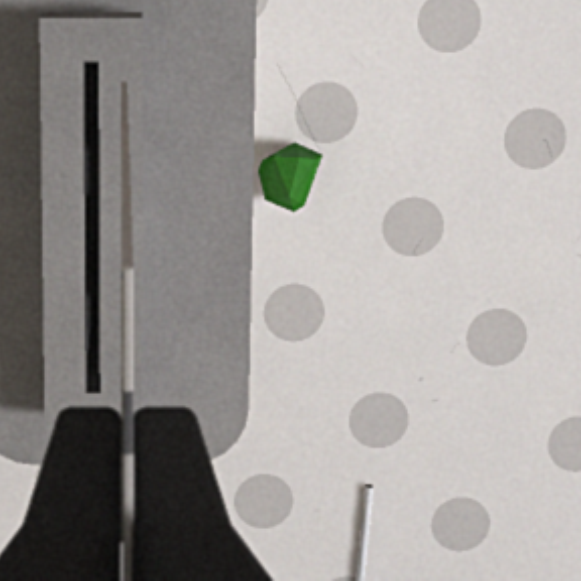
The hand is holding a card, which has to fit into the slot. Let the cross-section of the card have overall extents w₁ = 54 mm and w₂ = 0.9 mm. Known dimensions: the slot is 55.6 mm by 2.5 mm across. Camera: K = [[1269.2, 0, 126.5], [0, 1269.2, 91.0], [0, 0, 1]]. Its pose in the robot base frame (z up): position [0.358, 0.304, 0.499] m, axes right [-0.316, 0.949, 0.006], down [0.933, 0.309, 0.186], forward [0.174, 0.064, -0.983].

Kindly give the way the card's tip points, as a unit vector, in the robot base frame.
[0.00, 0.00, -1.00]

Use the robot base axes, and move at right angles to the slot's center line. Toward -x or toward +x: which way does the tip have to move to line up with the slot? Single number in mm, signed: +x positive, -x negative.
1.4

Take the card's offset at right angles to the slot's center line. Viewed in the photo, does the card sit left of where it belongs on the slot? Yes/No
No

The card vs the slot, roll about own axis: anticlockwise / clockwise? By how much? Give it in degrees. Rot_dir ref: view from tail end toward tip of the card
0°

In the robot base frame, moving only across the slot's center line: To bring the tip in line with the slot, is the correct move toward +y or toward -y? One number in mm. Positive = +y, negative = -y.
-4.9

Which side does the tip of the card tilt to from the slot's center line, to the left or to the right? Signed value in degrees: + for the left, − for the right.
0

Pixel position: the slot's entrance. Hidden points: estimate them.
(92, 231)

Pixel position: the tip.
(124, 255)

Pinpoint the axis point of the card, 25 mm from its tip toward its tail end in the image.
(124, 314)

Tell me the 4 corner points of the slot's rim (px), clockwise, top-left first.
(83, 61), (99, 61), (100, 393), (85, 393)

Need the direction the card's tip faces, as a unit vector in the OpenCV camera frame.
[-0.01, -0.19, 0.98]

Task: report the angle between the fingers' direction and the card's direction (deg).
0

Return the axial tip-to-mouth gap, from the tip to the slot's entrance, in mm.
11.7

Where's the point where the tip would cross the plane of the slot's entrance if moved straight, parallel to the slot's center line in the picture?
(123, 232)

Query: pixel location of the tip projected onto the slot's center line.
(90, 254)

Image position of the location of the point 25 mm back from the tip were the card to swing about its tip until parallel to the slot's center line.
(124, 314)

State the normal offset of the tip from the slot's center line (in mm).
5.1
